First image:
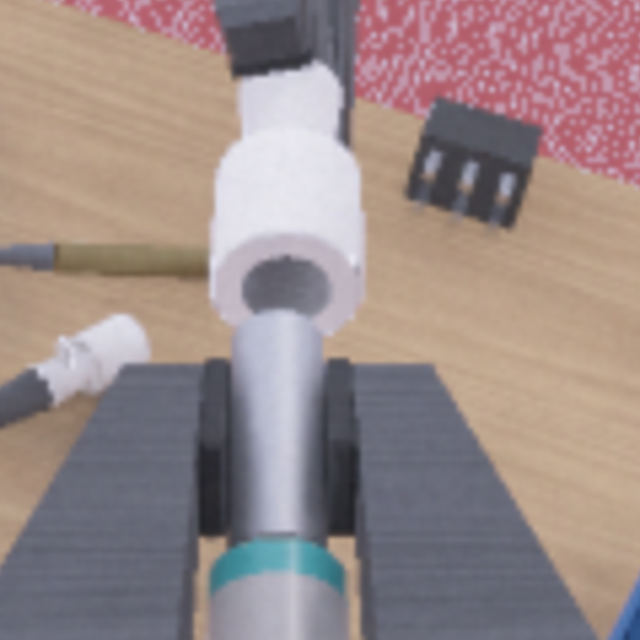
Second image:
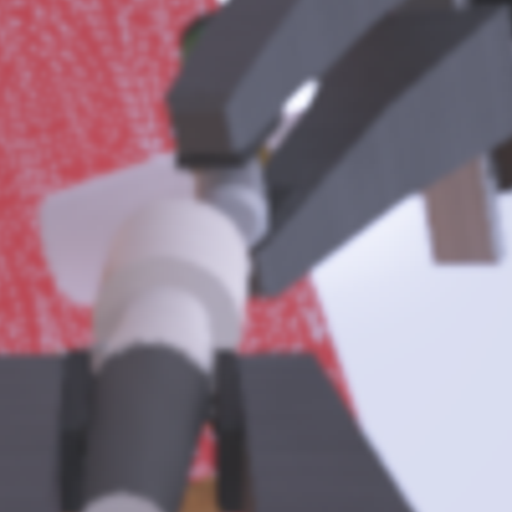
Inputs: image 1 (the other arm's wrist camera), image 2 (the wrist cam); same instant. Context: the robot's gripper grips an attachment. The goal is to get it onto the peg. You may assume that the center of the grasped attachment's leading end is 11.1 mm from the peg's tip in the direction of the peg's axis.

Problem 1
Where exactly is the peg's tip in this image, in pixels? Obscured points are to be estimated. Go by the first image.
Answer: x=277, y=332
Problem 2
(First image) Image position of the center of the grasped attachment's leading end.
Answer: x=286, y=290
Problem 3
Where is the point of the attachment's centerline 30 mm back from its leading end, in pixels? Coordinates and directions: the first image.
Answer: x=289, y=110
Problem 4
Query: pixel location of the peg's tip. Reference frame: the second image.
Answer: x=231, y=222
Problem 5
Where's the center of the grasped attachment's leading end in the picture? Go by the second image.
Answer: x=178, y=262
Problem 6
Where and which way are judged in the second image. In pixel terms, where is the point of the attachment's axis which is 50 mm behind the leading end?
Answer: x=132, y=493
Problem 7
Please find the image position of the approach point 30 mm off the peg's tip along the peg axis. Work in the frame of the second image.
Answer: x=242, y=331
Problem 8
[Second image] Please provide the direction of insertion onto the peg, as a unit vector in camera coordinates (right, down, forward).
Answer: [0.01, -0.36, 0.93]
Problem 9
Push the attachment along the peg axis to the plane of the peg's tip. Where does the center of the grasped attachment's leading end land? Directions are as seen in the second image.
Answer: x=177, y=225
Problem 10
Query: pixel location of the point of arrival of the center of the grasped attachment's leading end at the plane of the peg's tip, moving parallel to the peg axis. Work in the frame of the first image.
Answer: x=287, y=376
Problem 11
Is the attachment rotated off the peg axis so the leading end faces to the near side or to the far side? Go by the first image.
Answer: Near side
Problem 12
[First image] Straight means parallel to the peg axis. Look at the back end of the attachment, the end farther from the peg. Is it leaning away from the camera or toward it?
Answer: Away
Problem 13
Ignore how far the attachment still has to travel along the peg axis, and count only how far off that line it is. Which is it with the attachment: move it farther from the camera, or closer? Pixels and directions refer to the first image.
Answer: Move it closer to the camera, 6.4 mm.
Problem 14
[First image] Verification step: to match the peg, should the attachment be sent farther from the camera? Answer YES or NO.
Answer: NO
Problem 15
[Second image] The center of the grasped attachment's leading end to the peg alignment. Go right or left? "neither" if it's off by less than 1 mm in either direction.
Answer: Right
